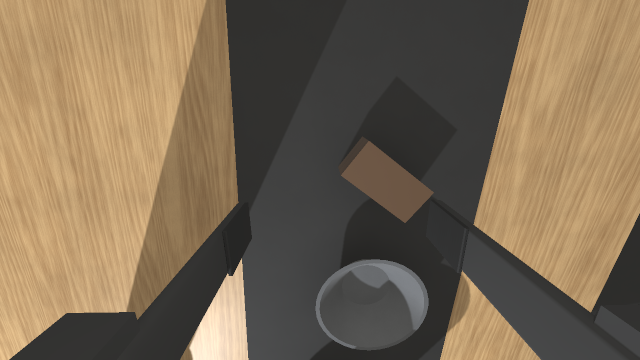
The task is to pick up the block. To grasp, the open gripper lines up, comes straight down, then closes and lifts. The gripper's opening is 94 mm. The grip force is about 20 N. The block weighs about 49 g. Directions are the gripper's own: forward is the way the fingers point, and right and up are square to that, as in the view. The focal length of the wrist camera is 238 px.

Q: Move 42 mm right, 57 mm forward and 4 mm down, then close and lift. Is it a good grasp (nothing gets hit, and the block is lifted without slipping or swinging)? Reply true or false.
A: true
